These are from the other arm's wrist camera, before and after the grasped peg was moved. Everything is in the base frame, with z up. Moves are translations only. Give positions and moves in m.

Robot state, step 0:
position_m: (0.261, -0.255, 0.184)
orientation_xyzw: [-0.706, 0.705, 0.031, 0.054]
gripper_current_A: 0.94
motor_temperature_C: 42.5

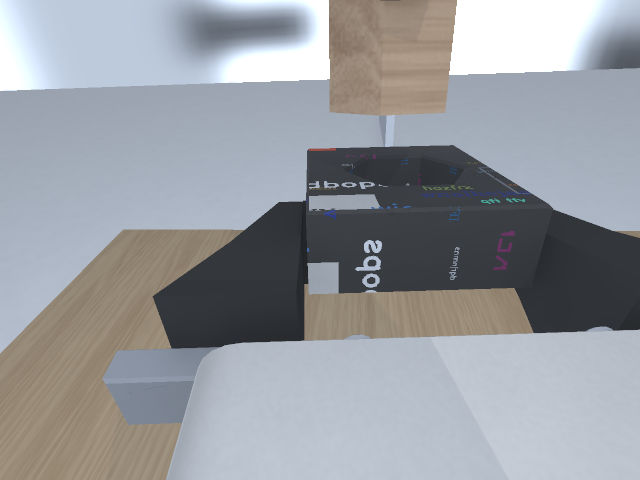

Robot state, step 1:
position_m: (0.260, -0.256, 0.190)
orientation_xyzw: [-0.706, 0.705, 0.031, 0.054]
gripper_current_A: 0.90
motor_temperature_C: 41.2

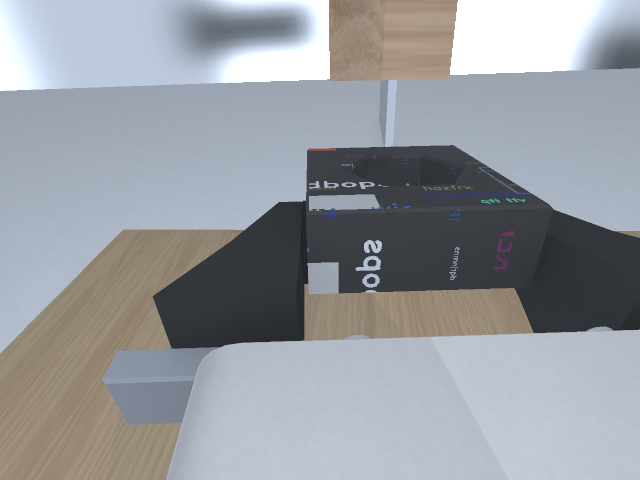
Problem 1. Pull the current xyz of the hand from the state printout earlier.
(0.260, -0.256, 0.190)
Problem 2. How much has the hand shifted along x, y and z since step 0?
(-0.001, -0.001, 0.006)
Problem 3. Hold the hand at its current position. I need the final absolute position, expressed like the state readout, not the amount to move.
(0.260, -0.256, 0.190)
